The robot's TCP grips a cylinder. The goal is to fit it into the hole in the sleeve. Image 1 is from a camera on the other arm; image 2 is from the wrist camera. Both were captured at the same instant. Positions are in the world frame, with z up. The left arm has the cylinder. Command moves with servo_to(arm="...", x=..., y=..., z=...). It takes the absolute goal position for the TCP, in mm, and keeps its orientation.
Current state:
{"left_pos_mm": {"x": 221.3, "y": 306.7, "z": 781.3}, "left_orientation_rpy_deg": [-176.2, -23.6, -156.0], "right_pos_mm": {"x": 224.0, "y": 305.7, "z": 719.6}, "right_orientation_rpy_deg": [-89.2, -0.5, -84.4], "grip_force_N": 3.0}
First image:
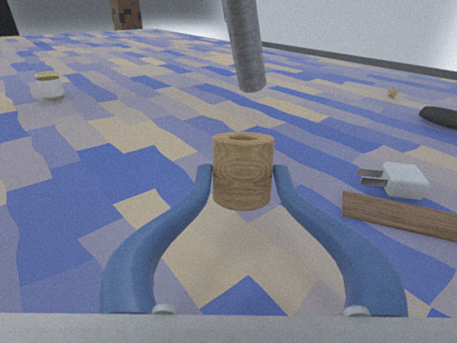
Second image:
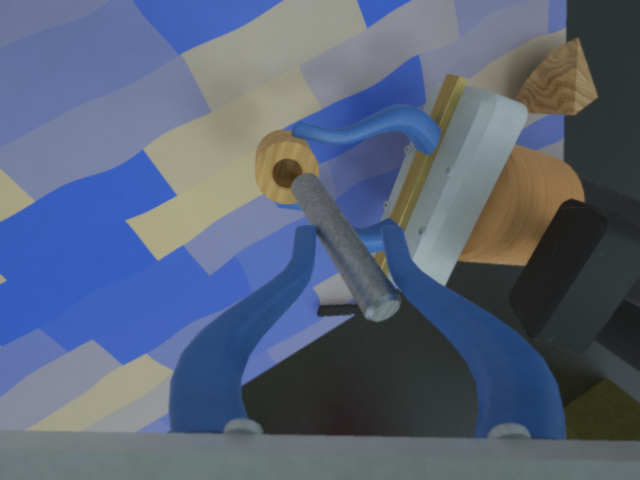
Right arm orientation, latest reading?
[-89.2, -0.5, -84.4]
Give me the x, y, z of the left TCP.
{"x": 221.3, "y": 306.7, "z": 781.3}
